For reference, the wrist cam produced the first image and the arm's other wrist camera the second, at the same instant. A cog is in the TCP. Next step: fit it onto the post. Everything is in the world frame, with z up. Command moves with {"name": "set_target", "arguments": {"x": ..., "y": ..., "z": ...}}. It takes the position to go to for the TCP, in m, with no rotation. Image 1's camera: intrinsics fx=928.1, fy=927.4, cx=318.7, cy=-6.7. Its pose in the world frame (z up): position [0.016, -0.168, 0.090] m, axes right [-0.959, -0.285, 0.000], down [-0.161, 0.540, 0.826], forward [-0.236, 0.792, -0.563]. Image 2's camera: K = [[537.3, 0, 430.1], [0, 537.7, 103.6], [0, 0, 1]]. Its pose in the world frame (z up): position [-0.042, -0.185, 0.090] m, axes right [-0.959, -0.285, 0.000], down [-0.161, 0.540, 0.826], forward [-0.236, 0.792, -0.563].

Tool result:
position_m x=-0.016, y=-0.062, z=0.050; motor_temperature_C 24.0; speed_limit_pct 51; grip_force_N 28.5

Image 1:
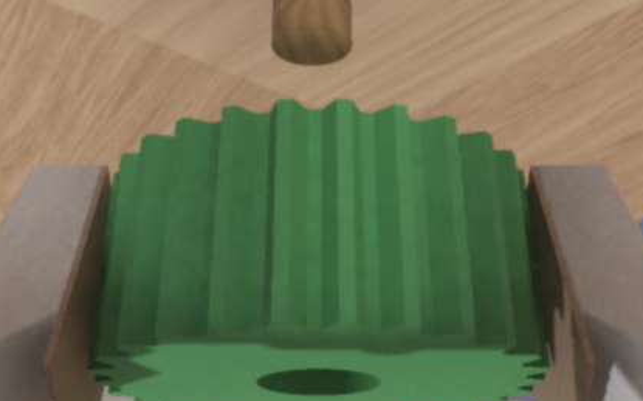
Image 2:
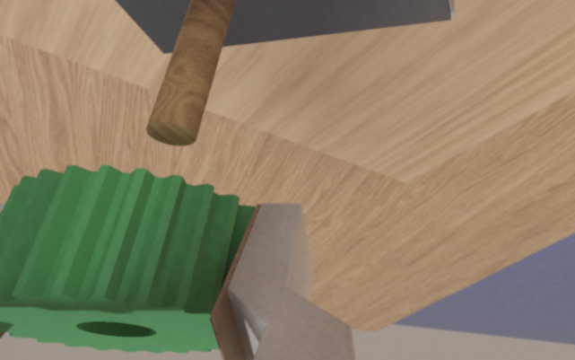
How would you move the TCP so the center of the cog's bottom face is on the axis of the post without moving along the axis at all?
{"name": "set_target", "arguments": {"x": -0.015, "y": -0.063, "z": 0.050}}
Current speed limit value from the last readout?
51%
